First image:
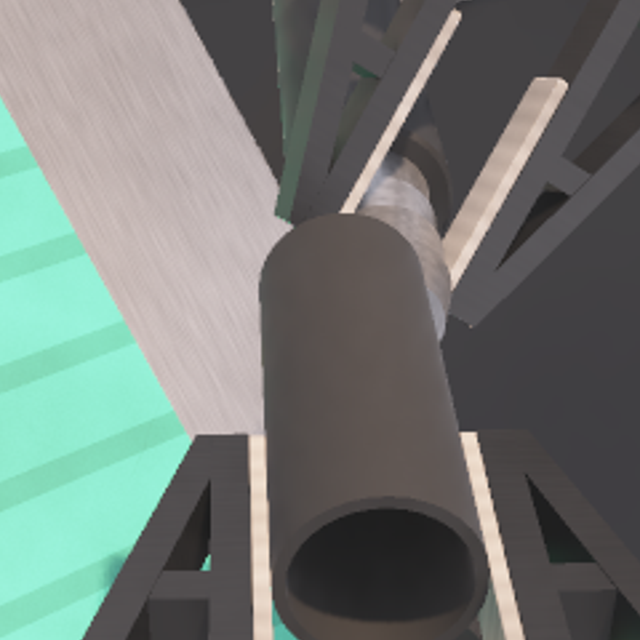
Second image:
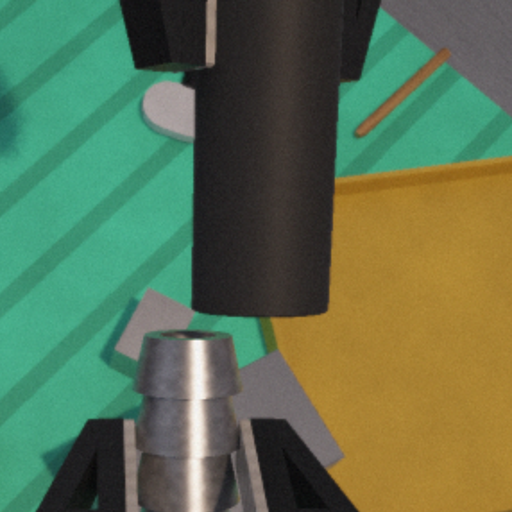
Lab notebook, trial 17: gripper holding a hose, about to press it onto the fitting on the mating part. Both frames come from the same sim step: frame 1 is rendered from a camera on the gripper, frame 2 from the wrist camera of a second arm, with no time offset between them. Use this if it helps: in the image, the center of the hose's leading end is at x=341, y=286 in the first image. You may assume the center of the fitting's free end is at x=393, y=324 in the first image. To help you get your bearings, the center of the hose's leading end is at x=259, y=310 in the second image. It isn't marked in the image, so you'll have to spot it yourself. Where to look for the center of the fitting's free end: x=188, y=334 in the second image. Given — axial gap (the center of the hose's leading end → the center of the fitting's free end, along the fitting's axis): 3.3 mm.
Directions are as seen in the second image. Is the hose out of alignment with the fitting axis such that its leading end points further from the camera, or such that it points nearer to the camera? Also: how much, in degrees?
0°
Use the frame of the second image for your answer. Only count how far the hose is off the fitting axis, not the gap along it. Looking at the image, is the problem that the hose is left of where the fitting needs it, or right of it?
It's right of it.
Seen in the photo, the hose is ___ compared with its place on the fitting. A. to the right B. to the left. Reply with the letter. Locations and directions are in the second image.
A
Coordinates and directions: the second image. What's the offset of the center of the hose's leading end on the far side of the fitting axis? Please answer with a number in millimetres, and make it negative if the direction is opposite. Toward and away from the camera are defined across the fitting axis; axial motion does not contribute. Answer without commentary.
-1.3
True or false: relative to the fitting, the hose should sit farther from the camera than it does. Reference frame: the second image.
True
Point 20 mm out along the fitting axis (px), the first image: x=412, y=431
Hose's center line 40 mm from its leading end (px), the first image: x=373, y=528
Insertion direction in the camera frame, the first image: [-0.04, -0.58, 0.81]
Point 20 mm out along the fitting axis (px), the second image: x=190, y=170
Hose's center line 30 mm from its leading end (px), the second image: x=267, y=52
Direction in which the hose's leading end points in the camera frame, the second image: [0.00, 0.97, 0.24]
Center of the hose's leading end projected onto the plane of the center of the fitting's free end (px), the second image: x=258, y=337
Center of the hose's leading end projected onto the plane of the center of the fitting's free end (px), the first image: x=339, y=271
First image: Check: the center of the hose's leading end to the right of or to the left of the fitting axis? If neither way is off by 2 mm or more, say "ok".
Left
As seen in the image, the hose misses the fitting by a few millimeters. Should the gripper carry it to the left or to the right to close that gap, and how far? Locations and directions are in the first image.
To the right, 4.8 mm
